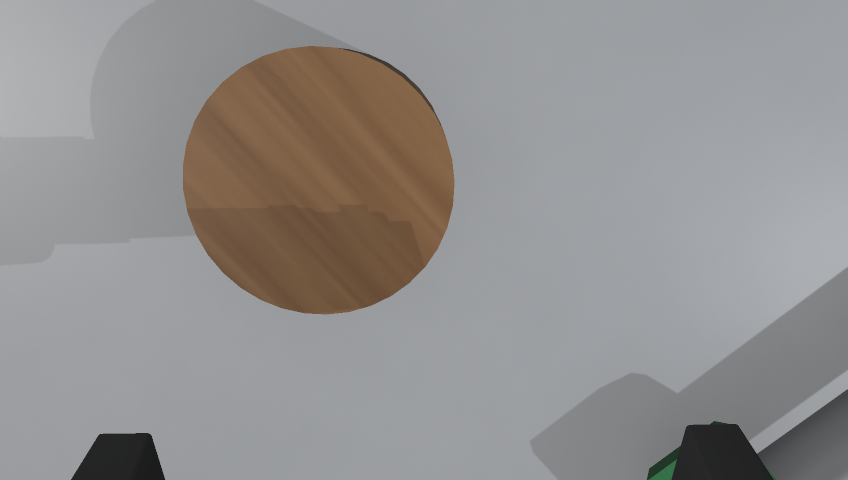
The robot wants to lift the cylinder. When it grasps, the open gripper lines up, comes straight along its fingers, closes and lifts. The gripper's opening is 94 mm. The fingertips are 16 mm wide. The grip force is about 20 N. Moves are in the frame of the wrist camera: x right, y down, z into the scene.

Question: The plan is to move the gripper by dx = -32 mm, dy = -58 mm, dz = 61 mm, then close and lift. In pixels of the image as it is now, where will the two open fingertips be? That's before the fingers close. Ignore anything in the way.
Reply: (120, 172) and (475, 168)

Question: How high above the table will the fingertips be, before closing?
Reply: 24 mm

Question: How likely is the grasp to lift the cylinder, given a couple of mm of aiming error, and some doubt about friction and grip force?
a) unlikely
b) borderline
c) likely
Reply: c

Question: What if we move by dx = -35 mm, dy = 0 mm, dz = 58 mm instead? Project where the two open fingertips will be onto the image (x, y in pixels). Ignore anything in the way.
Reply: (105, 395) and (467, 390)
